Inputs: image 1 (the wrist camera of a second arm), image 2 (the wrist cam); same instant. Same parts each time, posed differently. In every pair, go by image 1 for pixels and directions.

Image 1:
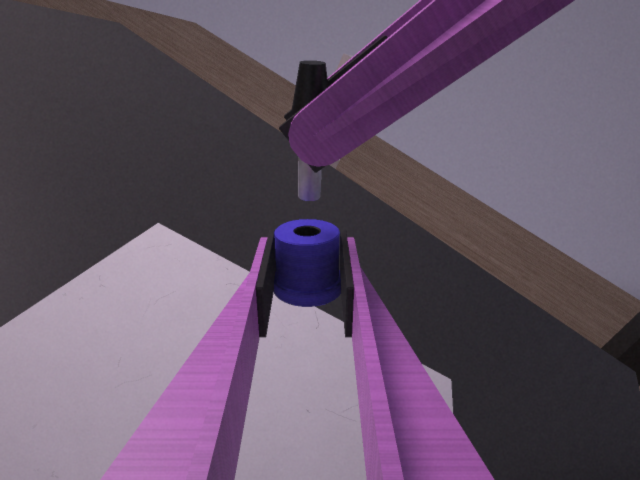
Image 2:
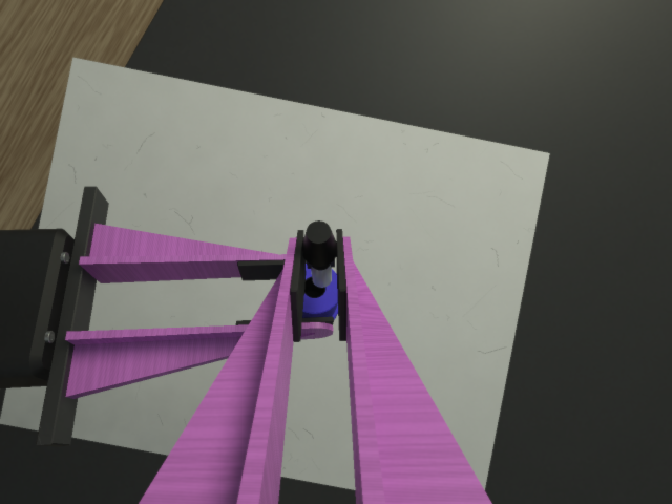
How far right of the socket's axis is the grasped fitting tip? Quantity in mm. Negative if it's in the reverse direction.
0.8
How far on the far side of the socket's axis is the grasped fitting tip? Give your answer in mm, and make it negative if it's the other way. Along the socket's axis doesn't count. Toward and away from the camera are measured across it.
2.3
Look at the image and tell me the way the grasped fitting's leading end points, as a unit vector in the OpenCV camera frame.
[-0.03, 0.86, 0.50]

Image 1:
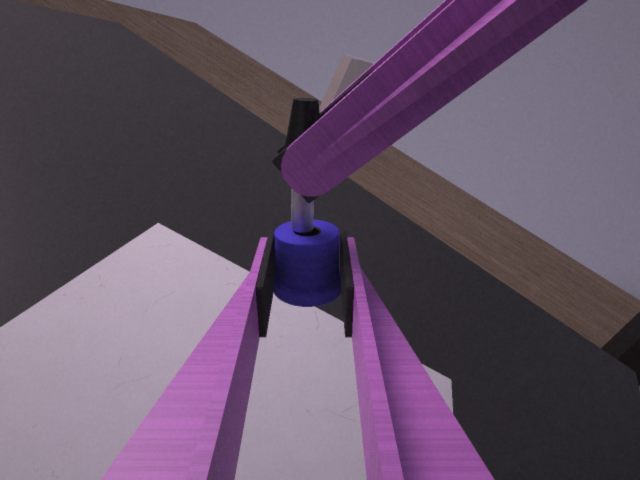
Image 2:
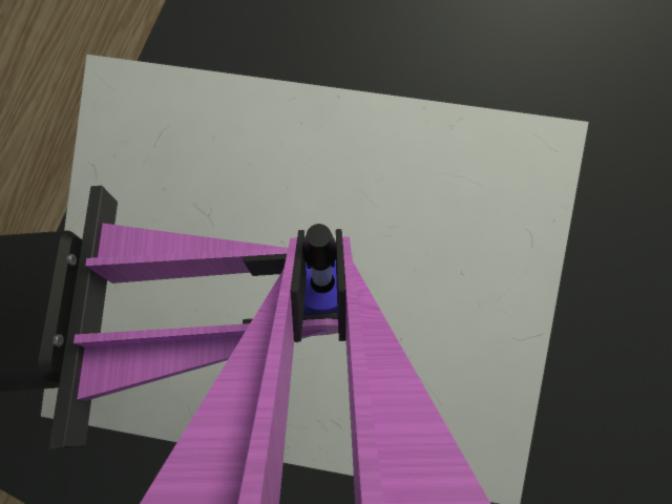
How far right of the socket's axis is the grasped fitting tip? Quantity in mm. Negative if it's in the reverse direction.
-1.8
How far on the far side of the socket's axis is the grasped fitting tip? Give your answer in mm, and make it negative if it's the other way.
-0.1
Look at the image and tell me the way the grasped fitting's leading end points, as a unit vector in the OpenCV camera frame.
[-0.04, 0.91, 0.41]
